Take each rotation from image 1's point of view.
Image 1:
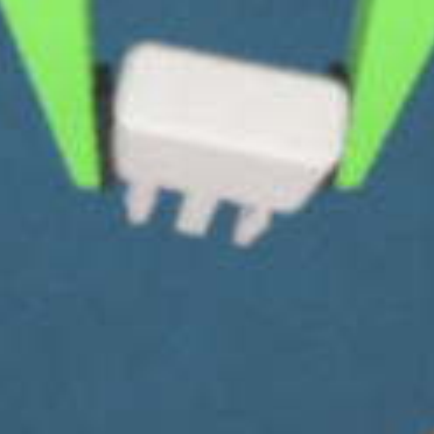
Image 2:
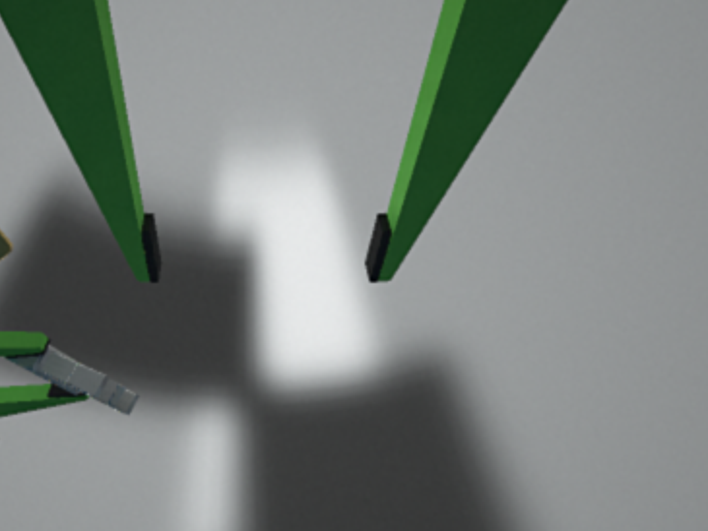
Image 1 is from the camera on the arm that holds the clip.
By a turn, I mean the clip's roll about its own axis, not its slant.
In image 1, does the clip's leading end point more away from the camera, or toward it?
Away
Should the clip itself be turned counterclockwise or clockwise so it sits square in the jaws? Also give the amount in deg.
Counterclockwise, 11°
